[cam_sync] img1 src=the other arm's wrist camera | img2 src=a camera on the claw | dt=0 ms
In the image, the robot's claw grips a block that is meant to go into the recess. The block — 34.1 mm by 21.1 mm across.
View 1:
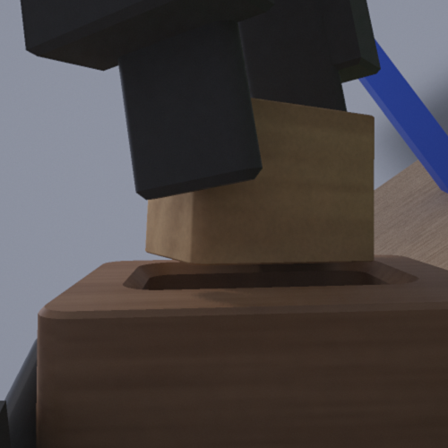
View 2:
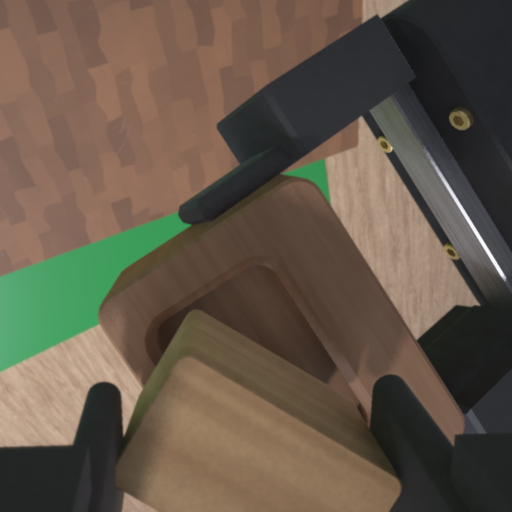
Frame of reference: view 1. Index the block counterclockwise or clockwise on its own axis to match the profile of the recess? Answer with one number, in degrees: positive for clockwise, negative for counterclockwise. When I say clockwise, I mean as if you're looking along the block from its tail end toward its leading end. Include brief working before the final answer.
Across its leading end, its midline runs from [165, 258] to [337, 255]
Matched to the recess, that would run from [157, 253] to [358, 260]
So it's rolled about 27° counterclockwise
Answer: 27

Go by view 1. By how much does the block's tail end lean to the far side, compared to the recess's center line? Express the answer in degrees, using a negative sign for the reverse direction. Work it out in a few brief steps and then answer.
If it were straight, the block would be seen about 83° from end-on
It's seen about 85° from end-on
Its tail end leans 85 - 83 = 2° to the far side, so its leading end points to the near side
Answer: 2

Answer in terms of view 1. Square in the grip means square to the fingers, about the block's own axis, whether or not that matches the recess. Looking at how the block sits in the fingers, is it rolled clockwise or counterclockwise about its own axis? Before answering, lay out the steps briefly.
Across its leading end, its midline runs from [165, 258] to [337, 255]
Square in the fingers, that would run from [205, 264] to [297, 251]
So it's rolled about 31° clockwise
Answer: Clockwise

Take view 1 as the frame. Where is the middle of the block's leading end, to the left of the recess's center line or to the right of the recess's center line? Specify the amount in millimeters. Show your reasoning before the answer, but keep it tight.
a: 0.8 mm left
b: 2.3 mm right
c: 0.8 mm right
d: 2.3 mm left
Leading end at [258, 256], recess at [264, 271]
Gap along the axis ≈ 1.8 mm
Pushed straight in, it lands at [259, 267]
Its miss has a component of 5.0 px left
Scale that way ≈ 6.08 px/mm
Offset = 5.0 / 6.08 = 0.8 mm
Answer: a

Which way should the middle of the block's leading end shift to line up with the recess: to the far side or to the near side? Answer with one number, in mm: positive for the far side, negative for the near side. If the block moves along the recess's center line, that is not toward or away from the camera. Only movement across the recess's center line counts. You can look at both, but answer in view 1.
-4.5

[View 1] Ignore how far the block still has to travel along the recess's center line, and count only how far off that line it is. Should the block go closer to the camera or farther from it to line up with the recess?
Closer
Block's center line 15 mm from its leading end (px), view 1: [261, 168]
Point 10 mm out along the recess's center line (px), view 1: [262, 208]
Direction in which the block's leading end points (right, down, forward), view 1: [-0.04, 0.99, -0.12]
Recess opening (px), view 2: [264, 383]
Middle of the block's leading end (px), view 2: [245, 403]
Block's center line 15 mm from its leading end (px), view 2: [249, 445]
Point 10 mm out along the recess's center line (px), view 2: [272, 409]
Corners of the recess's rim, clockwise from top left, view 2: [146, 334], [266, 258], [380, 432], [262, 504]
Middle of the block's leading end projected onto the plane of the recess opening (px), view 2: [244, 398]

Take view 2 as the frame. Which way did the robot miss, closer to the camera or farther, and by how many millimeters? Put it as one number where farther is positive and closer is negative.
+1.8 mm

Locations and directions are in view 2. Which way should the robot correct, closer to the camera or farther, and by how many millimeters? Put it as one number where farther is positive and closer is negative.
-1.8 mm
